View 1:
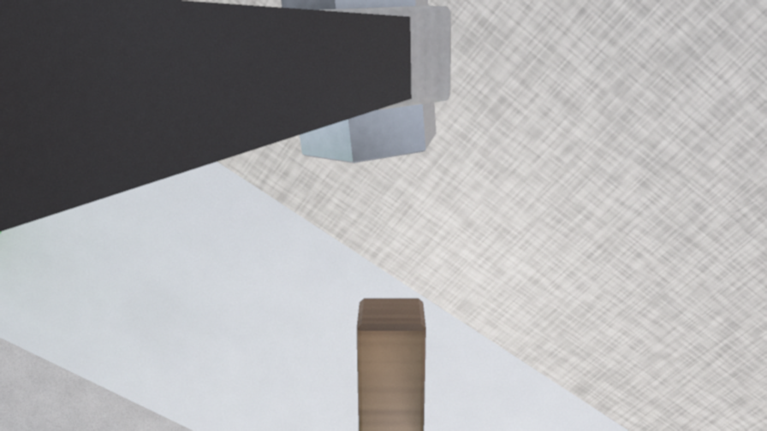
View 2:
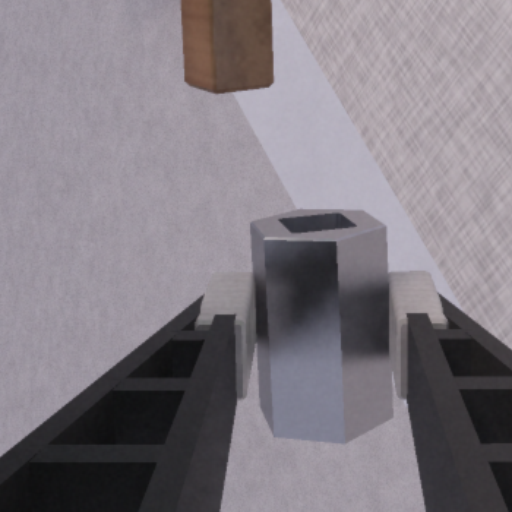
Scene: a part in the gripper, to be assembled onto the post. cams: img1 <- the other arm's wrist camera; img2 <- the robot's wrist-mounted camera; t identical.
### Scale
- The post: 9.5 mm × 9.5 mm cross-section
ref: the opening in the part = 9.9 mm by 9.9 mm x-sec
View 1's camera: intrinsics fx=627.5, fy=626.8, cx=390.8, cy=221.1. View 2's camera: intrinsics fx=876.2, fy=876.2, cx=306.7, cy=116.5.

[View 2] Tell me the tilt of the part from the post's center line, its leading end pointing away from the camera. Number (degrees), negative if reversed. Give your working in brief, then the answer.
Leading end at x=316, y=222
20 mm back along its center line: x=322, y=353
If it were straight, that would be at x=319, y=348
The difference has a component of 5.5 px nearer to the camera
At about 3.09 px/mm, that's 5.5 / 3.09 = 1.8 mm
Its rear end leans asin(1.8 / 20) = 5° that way, so its leading end points further from the camera
Final answer: 5
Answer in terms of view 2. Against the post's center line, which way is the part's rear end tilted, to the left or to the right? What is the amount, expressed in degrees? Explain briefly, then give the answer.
Leading end at x=316, y=222
20 mm back along its center line: x=322, y=353
If it were straight, that would be at x=319, y=348
The difference has a component of 2.6 px to the right
At about 6.61 px/mm, that's 2.6 / 6.61 = 0.4 mm
Its rear end leans asin(0.4 / 20) = 1° that way, so its leading end points to the left
Final answer: 1 deg right
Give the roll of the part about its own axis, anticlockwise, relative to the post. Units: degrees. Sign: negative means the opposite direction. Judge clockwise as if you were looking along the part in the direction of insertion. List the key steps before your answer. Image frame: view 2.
Across its leading end, its midline runs from x=256, y=229 to x=374, y=216
Matched to the post, that would run from x=263, y=233 to x=366, y=213
So it's rolled about 18° anticlockwise
Final answer: 18
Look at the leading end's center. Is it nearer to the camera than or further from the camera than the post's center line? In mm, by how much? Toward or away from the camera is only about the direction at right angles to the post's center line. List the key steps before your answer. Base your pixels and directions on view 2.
View 2: leading end at x=316, y=222, post at x=229, y=86
View 1: leading end at x=371, y=145, post at x=391, y=310
Let g be the gap along the axis, d the offset away from view 2's camera, and s the offset to the right in view 2
s ≈ 11.9 mm
In view 2 it looks 20.5 mm out along the axis: 0.99 g - 0.17 d + 0.01 s = 20.5
In view 1 it looks -3.0 mm across the axis (right is positive): 0.87 d - 0.5 s = -3.0
Solving: g = 21.2 mm, d = 3.4 mm
Final answer: 3.4 mm further
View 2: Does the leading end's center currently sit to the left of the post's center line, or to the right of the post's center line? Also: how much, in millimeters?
11.9 mm right
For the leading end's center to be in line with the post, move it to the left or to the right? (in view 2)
Left
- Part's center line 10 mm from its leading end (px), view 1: x=364, y=77
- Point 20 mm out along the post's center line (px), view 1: x=391, y=172
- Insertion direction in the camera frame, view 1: [0.00, 0.95, 0.31]
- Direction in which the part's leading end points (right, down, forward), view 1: [0.09, 0.94, 0.34]
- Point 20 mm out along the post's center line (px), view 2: x=234, y=225
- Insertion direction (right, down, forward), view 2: [-0.02, -0.98, -0.20]
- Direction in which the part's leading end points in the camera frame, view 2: [-0.05, -0.99, -0.12]
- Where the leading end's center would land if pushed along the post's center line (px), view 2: x=313, y=80
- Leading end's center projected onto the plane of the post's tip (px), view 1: x=372, y=276
